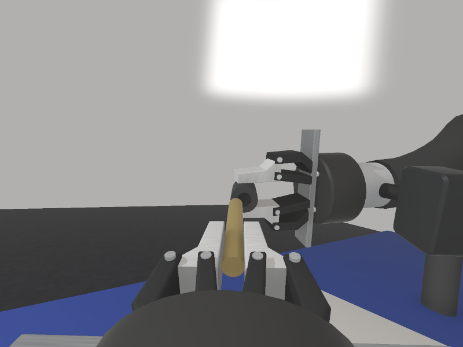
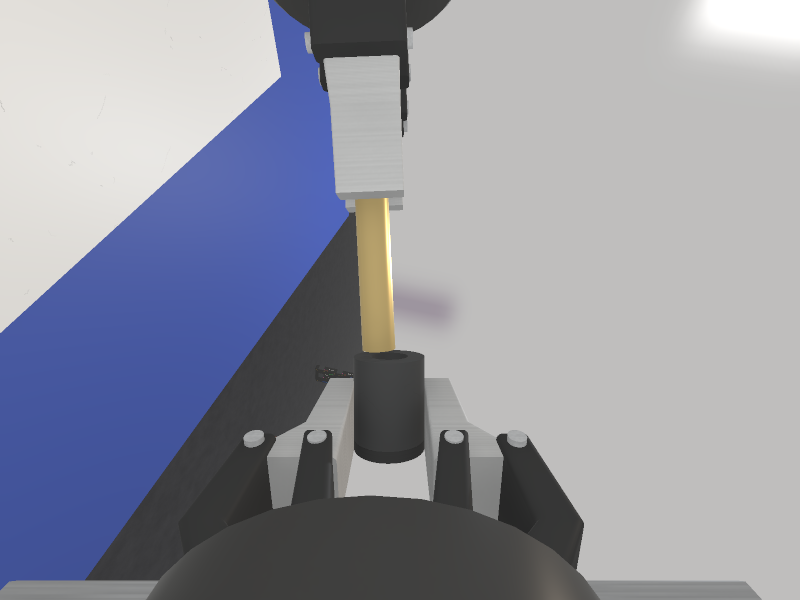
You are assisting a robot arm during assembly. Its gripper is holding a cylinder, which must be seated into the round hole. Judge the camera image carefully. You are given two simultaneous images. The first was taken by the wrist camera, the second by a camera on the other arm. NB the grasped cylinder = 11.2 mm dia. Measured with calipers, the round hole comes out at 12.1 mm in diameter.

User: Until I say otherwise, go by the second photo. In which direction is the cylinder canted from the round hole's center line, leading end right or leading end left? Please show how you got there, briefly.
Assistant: Leading end at [378, 349]
30 mm back along its center line: [374, 260]
If it were straight, that would be at [378, 260]
The difference has a component of 4.0 px left
At about 2.97 px/mm, that's 4.0 / 2.97 = 1.3 mm
Its back end leans asin(1.3 / 30) = 2° that way, so its leading end points right
Answer: right

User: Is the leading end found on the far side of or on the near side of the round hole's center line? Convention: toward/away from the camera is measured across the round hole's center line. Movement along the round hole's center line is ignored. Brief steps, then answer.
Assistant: The second photo: leading end at [378, 349], round hole at [389, 356]
The first photo: leading end at [235, 204], round hole at [244, 199]
Let g be the gap along the axis, d the offset away from the second photo's camera, and s the offset to the right in the second photo
s ≈ -3.4 mm
In the second photo it looks 2.3 mm out along the axis: 0.98 g + 0.19 d = 2.3
In the first photo it looks -7.0 mm across the axis (right is positive): -1.0 d - 0.02 s = -7.0
Solving: g = 1.0 mm, d = 7.1 mm
Answer: far side

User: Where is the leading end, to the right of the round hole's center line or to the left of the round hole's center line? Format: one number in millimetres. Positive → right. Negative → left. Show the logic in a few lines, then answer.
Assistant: Leading end at [378, 349], round hole at [389, 356]
Gap along the axis ≈ 1.0 mm
Pushed straight in, it lands at [378, 352]
Its miss has a component of 10.3 px left
Scale that way ≈ 3.02 px/mm
Offset = 10.3 / 3.02 = 3.4 mm
Answer: -3.4
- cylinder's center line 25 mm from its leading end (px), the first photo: [235, 218]
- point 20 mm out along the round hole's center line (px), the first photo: [244, 208]
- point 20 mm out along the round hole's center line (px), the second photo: [389, 293]
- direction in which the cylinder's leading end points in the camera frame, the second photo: [0.04, 1.00, 0.05]
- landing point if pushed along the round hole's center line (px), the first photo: [235, 203]
